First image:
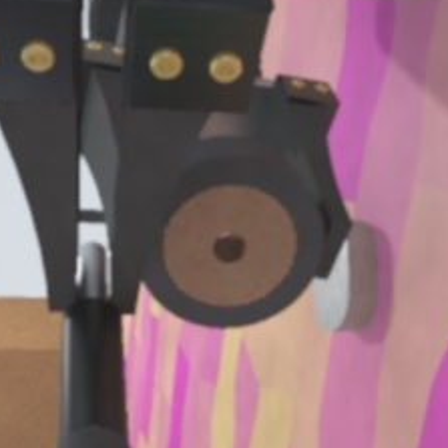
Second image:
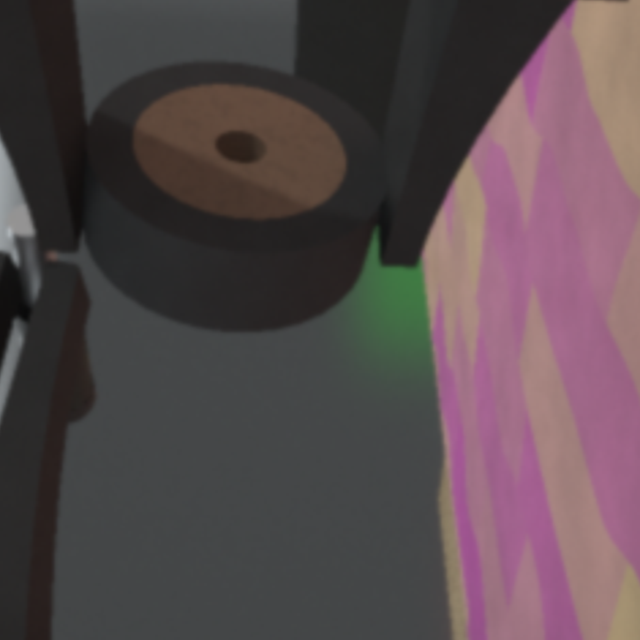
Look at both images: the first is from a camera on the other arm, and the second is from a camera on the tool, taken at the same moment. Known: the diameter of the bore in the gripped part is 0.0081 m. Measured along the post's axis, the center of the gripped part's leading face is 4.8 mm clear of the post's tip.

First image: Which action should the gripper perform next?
Tilt the gripped part's back end 12° closer to the camera, pivoting on its leading end. Shift the gripped part 33.0 mm left and 7.7 mm closer to the camera. Then guide it straight on.
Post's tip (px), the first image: (91, 253)
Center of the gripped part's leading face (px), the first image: (229, 248)
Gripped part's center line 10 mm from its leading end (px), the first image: (225, 232)
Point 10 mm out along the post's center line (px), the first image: (91, 229)
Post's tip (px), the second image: (28, 219)
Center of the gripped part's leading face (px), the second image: (226, 228)
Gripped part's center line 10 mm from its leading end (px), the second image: (234, 182)
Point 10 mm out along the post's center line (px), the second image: (20, 181)
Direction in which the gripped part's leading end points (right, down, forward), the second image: [-0.17, 0.75, 0.64]
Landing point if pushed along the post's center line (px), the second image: (226, 245)
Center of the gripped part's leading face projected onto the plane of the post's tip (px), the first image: (232, 259)
